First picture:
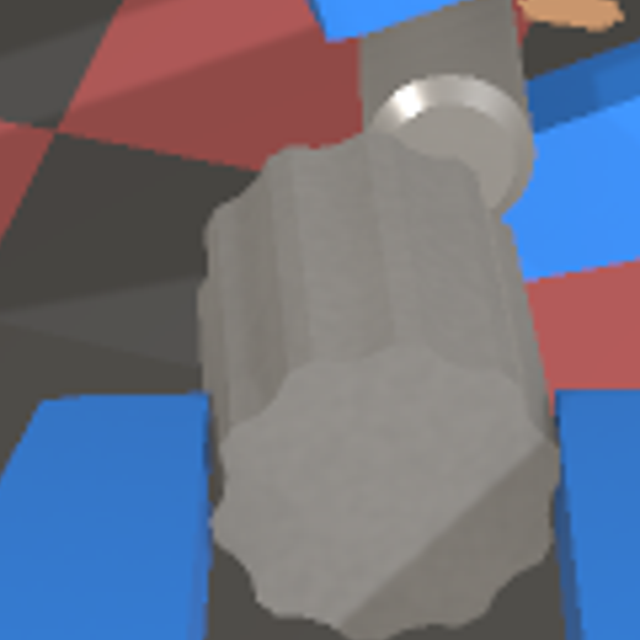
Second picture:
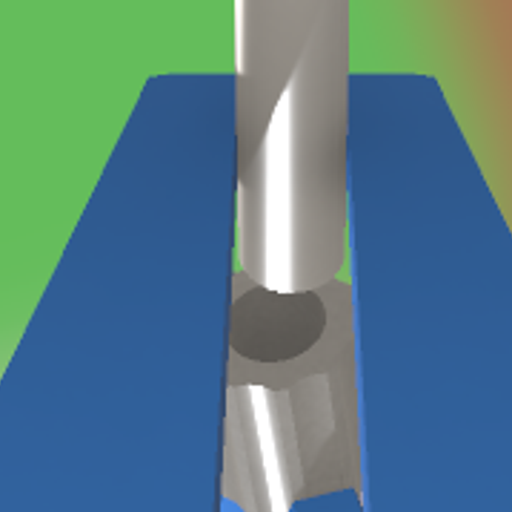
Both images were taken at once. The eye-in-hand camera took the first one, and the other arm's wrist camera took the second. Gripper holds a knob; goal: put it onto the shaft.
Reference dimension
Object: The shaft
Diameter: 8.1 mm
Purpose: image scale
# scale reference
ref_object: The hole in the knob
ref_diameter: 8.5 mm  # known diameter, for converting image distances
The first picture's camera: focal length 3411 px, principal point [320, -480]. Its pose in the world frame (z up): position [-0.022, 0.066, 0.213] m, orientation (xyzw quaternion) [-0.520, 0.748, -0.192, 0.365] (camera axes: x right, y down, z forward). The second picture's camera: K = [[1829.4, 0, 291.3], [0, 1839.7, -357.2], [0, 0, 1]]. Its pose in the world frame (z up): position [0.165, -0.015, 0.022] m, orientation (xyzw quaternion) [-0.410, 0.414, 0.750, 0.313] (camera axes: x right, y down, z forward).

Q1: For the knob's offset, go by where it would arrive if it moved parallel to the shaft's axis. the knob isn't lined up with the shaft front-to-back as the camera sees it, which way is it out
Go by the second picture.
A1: back, away from the camera
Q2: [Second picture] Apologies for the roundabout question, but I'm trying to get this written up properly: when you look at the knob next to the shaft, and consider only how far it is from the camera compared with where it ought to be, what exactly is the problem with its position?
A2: It's too far from the camera
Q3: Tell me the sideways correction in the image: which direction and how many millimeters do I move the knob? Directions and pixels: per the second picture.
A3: Right, 1.3 mm
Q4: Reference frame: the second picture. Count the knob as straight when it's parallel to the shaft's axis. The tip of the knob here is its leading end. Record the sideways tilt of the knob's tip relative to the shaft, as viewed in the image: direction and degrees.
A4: Left, 7°
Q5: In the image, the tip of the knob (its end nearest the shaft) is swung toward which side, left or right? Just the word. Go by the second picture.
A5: left
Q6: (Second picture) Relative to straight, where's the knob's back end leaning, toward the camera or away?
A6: It's leaning toward the camera.
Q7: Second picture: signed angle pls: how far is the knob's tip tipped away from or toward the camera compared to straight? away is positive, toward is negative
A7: +2°
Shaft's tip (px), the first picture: [450, 164]
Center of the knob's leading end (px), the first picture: [357, 271]
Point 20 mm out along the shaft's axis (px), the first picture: [470, 370]
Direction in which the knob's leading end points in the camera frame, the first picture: [-0.07, -0.35, 0.93]
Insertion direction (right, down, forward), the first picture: [-0.01, -0.25, 0.97]
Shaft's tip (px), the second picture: [291, 260]
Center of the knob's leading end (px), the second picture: [274, 321]
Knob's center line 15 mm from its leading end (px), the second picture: [296, 450]
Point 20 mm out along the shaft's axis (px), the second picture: [291, 439]
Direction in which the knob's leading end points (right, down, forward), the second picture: [-0.12, -0.89, -0.44]
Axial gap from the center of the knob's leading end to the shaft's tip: 11.3 mm
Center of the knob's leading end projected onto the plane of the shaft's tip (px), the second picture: [274, 218]
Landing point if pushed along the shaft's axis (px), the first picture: [353, 161]
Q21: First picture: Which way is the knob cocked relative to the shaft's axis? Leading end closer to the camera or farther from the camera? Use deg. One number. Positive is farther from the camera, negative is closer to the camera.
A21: -6
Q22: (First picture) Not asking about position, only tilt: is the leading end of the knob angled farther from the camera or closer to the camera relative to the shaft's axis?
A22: Closer
